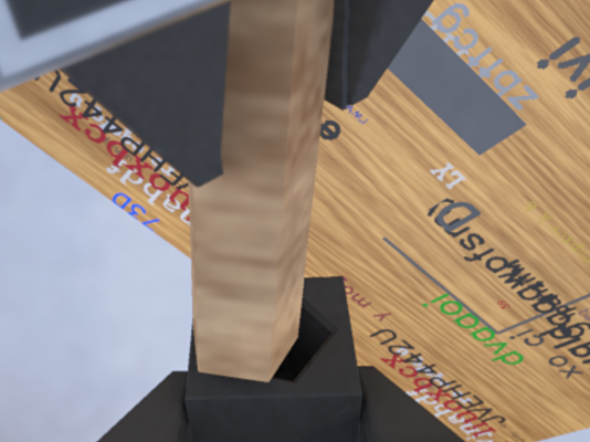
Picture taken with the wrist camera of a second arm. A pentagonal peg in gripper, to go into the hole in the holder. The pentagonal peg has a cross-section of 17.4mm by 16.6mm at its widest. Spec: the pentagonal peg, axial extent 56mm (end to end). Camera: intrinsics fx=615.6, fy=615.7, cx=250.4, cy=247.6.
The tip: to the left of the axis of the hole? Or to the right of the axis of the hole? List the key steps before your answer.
Tip at [241, 344], hole at [271, 331]
Gap along the axis ≈ 1.0 mm
Pushed straight in, it lands at [241, 348]
Its miss has a component of 30.1 px left
Scale that way ≈ 6.1 px/mm
Offset = 30.1 / 6.1 = 4.9 mm
So: Left
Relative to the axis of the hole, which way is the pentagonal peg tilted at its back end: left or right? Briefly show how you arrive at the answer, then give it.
Tip at [241, 344]
50 mm back along its center line: [252, 29]
If it were straight, that would be at [216, 44]
The difference has a component of 36.5 px right
At about 9.11 px/mm, that's 36.5 / 9.11 = 4.0 mm
Its back end leans asin(4.0 / 50) = 5° that way, so its tip points left
So: Right
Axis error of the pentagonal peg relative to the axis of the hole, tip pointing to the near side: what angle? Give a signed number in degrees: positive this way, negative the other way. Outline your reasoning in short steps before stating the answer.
If it were straight, the pentagonal peg would be seen about 40° from end-on
It's seen about 44° from end-on
Its back end leans 44 - 40 = 4° to the far side, so its tip points to the near side
So: 4
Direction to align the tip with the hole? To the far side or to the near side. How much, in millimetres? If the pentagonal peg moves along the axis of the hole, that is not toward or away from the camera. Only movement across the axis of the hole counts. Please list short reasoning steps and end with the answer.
Tip at [241, 344], hole at [271, 331]
Gap along the axis ≈ 1.0 mm
Pushed straight in, it lands at [241, 348]
Its miss has a component of 16.1 px to the near side
Scale that way ≈ 4.73 px/mm
Offset = 16.1 / 4.73 = 3.4 mm
So: Far side, 3.4 mm
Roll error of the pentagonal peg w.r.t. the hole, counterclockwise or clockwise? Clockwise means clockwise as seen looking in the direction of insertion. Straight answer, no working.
Counterclockwise
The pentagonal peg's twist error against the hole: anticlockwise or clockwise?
The twist error is anticlockwise.
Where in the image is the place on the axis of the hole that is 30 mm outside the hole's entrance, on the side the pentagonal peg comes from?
[266, 183]
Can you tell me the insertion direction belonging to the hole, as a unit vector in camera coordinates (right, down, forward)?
[0.04, 0.75, 0.66]
